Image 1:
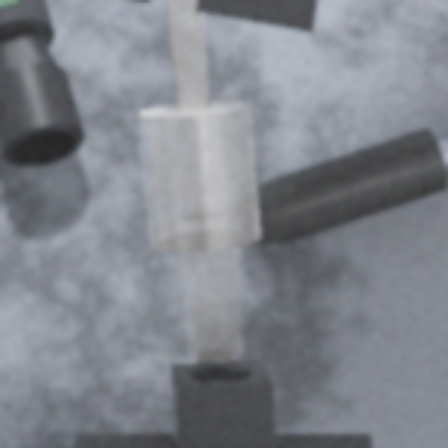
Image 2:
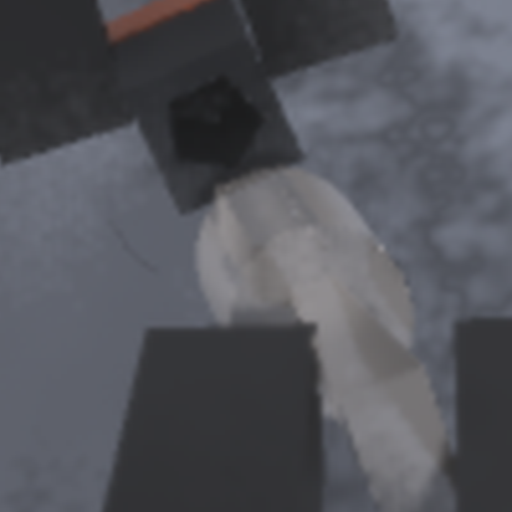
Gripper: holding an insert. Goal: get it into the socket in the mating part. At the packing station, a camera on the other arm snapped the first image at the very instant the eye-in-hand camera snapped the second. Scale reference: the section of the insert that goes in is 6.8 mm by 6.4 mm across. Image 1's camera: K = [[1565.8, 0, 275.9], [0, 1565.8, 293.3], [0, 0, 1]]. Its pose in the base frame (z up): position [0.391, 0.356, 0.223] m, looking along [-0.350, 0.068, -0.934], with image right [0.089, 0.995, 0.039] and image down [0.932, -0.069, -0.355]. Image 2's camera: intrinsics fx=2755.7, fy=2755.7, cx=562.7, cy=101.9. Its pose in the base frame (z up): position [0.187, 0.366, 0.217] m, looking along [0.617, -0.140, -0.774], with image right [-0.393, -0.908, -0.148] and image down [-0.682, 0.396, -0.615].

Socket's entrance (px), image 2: (214, 126)
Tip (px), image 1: (215, 355)
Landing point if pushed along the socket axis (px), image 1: (216, 358)
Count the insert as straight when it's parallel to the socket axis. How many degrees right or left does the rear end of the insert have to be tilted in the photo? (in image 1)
3° right.
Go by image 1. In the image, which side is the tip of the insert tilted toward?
Right
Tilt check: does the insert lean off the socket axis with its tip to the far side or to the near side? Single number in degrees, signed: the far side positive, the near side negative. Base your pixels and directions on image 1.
1
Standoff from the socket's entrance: 0 mm
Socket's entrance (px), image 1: (220, 373)
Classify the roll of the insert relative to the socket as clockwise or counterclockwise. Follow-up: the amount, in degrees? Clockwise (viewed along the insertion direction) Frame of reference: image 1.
Clockwise, 5°
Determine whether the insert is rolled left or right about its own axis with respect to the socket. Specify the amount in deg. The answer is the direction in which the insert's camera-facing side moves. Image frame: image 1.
Left, 5°
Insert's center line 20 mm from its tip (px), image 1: (201, 194)
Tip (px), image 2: (252, 208)
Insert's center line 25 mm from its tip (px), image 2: (309, 300)
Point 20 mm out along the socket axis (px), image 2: (242, 200)
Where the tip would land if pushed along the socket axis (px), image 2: (252, 207)
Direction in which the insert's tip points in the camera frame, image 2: [-0.27, -0.23, 0.93]
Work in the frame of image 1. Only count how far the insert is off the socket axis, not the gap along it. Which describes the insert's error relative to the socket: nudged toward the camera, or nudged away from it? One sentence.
It's nudged away from the camera.
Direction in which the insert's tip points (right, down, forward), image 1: [0.08, 0.97, 0.21]
